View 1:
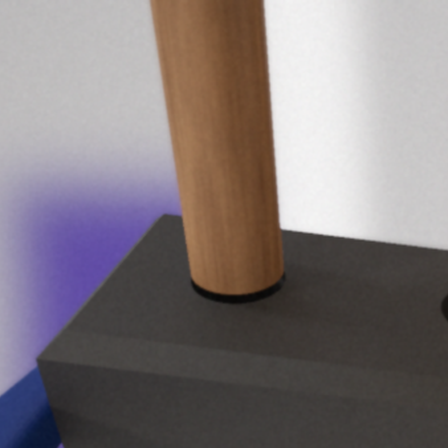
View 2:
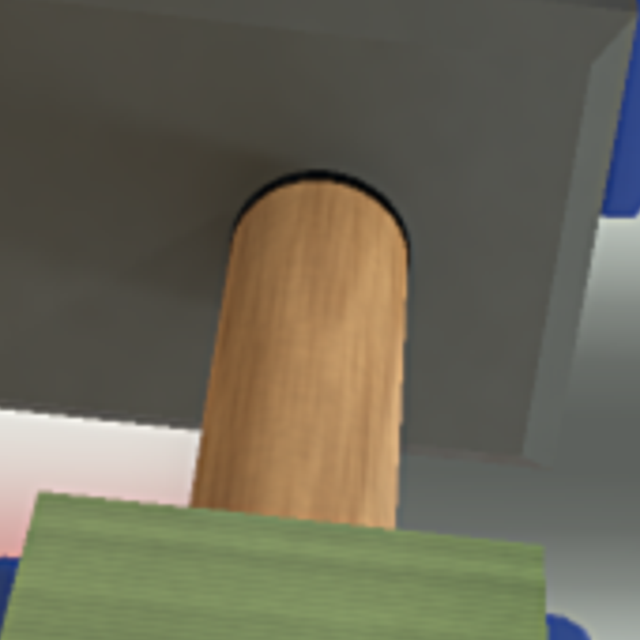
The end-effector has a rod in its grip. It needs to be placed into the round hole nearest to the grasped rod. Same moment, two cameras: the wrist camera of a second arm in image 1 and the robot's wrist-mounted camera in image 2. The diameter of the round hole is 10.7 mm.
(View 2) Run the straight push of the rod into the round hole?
Yes. It's lined up and straight, so guide it straight in.
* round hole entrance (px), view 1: (239, 278)
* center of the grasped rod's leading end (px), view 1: (238, 269)
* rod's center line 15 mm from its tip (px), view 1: (224, 148)
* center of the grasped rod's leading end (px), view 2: (318, 262)
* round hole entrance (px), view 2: (320, 252)
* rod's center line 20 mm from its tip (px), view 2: (298, 453)
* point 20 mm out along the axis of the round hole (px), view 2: (300, 440)
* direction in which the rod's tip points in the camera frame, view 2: [0.03, -0.63, 0.78]
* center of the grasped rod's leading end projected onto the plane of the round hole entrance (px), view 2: (320, 252)
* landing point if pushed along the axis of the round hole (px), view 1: (239, 278)
